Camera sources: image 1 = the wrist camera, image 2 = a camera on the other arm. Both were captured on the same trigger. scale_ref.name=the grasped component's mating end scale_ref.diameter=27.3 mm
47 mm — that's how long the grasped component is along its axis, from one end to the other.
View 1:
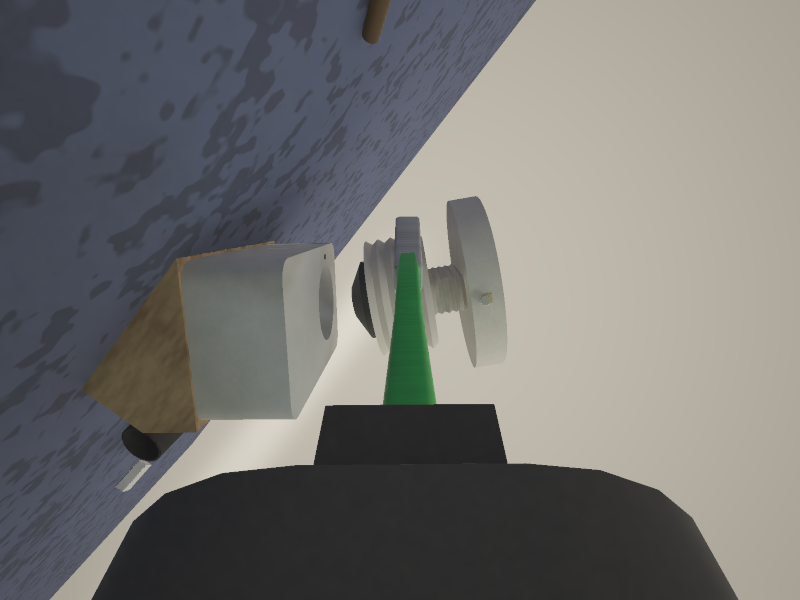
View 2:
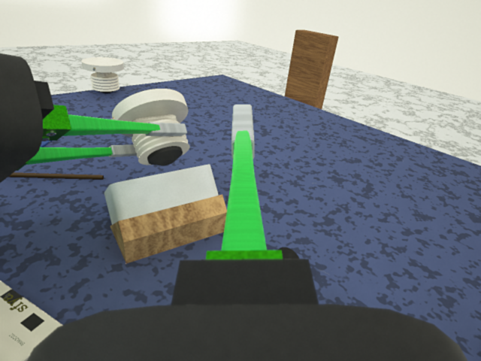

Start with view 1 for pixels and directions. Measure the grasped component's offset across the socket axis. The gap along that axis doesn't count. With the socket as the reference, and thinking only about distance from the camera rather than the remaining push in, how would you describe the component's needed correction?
Further from the camera

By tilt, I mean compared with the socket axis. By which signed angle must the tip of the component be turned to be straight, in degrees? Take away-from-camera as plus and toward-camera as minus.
-2°

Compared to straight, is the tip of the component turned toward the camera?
No

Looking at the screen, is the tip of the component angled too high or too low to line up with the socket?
Too low

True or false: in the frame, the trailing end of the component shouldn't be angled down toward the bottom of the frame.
False
